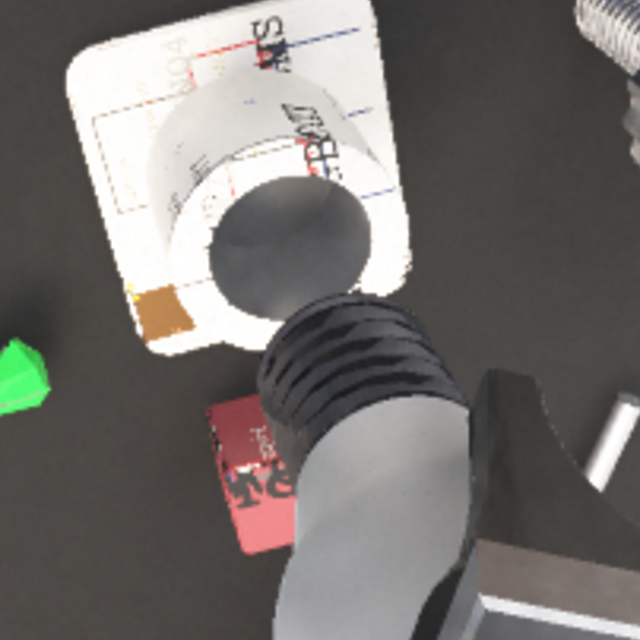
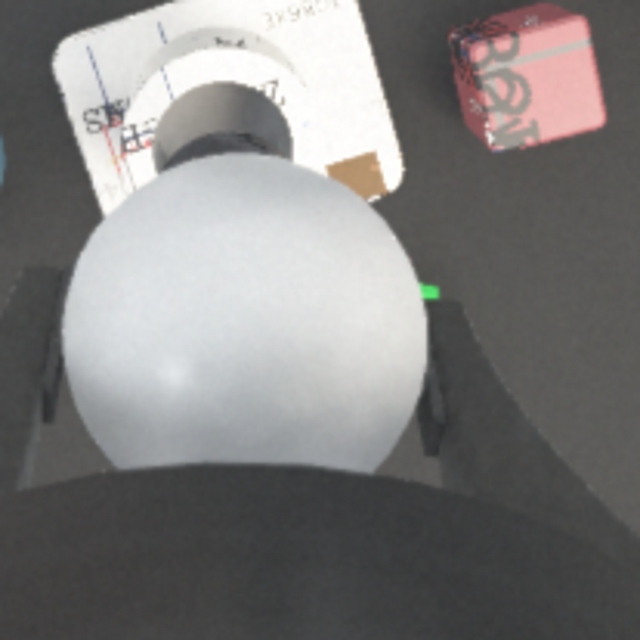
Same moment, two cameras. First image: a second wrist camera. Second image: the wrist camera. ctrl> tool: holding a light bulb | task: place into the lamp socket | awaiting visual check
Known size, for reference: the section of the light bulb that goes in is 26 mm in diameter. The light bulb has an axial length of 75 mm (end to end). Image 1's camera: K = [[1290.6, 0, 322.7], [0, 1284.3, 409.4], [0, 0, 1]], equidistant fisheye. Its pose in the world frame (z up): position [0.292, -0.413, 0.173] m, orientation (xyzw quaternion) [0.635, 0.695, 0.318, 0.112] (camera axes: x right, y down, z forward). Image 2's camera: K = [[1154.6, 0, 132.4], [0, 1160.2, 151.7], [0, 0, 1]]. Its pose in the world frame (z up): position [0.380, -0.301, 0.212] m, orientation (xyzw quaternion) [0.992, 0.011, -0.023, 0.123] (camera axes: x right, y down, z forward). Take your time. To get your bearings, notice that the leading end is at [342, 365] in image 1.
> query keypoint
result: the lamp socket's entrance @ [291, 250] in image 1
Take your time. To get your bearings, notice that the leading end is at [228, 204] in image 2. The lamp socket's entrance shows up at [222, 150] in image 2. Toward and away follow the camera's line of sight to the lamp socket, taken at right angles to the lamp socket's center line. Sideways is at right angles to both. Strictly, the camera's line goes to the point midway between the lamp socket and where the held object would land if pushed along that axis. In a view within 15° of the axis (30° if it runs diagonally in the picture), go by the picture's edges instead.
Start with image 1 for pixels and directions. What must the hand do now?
It's lined up and straight, so slide it straight in.
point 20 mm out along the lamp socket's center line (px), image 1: [322, 314]
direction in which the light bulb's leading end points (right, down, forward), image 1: [-0.25, -0.58, 0.77]
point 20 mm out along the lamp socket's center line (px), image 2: [225, 178]
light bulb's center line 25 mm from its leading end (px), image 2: [233, 254]
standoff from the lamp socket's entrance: 33.7 mm
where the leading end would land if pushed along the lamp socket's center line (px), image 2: [222, 153]
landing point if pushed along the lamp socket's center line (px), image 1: [288, 249]

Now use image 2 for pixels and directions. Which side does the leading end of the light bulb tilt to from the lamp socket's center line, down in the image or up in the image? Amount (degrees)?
0 deg
